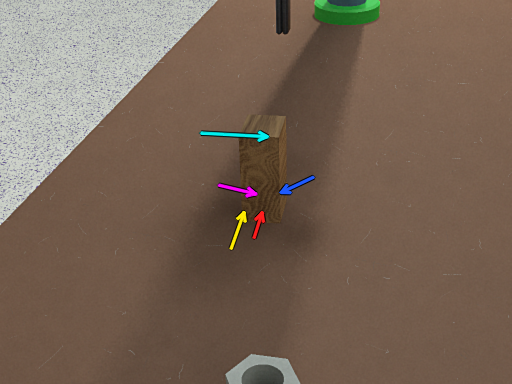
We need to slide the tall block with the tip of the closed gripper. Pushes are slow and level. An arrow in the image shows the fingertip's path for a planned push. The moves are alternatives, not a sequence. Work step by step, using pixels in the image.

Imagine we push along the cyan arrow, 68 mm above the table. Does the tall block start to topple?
Center of mass: (264, 169)
Path: (201, 133) to (267, 136)
The push is 68 mm up, and the edge of the base is 16 mm past the center of mass.
Tipping takes table friction over about 0.2, and most tables have more.
Answer: Yes

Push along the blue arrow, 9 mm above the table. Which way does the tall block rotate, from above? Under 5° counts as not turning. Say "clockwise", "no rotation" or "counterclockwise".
Center of mass: (264, 169)
Path: (313, 177) to (281, 192)
The line of the push goes through the center of mass.
That leaves almost no lever to turn it.
Answer: no rotation
